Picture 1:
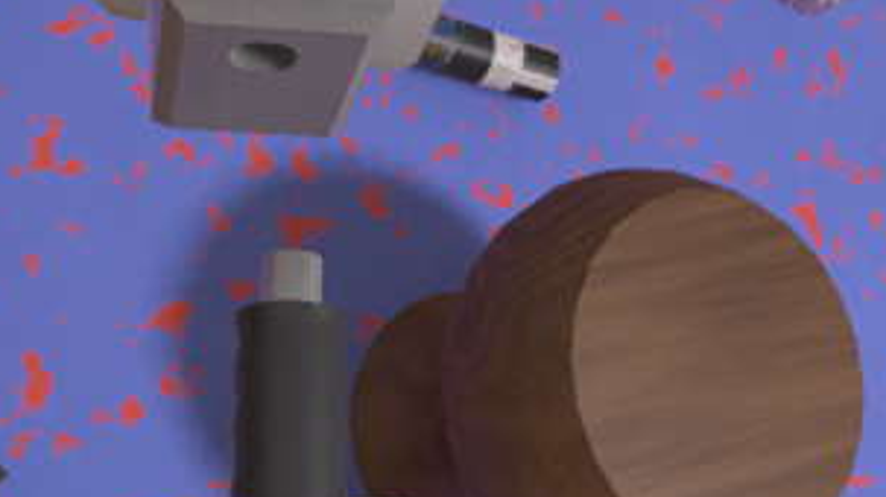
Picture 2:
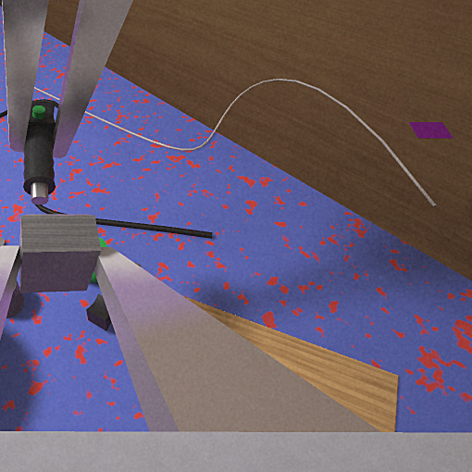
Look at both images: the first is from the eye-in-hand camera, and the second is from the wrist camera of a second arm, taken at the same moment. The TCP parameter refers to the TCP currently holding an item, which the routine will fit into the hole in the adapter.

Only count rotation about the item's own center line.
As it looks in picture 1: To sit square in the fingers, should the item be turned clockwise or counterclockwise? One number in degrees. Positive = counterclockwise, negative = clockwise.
8
